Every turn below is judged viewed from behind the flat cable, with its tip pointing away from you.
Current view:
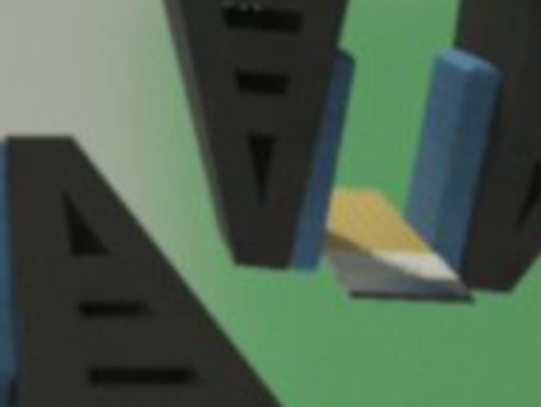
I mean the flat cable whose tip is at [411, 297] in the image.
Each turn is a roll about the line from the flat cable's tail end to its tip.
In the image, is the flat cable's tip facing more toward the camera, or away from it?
toward

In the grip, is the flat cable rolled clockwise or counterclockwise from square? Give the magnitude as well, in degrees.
3.6 degrees clockwise
